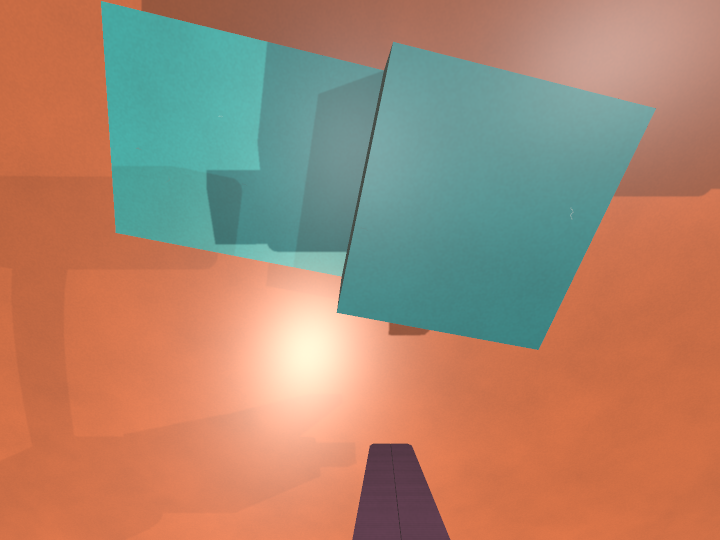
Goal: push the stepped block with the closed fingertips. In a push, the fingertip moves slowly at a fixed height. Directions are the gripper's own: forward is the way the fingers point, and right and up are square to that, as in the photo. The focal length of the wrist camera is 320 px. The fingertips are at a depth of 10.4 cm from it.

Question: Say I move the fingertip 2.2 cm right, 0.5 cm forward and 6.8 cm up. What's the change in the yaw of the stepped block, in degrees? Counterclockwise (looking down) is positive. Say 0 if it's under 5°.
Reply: 18

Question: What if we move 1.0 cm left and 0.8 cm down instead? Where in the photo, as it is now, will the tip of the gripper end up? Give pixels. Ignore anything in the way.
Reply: [358, 463]

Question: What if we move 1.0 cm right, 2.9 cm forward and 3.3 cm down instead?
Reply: [403, 436]

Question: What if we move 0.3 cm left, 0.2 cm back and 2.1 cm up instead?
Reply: [384, 405]

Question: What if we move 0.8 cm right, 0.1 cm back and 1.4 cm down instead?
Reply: [411, 478]

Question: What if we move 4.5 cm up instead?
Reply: [397, 333]

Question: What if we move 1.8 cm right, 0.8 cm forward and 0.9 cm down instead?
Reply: [437, 442]
